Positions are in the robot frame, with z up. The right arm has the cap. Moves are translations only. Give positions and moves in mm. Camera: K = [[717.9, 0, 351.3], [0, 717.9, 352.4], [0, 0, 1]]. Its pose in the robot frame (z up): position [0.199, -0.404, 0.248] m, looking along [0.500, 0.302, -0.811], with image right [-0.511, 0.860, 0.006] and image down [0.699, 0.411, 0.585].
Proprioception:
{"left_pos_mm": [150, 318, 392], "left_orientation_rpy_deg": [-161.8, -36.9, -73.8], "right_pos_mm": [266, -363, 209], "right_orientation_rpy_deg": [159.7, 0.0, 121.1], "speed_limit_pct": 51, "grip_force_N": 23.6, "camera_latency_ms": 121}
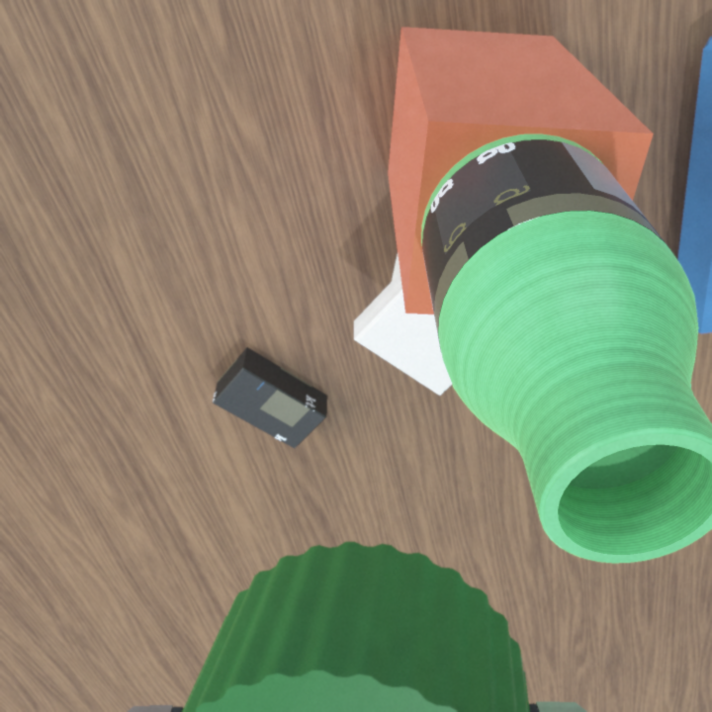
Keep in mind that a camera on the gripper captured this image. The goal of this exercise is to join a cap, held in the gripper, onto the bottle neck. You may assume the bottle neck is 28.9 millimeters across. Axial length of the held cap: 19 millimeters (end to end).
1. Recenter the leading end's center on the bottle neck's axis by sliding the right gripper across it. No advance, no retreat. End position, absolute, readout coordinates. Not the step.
[247, -327, 209]
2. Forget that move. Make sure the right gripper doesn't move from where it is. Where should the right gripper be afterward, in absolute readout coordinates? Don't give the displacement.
[266, -363, 209]
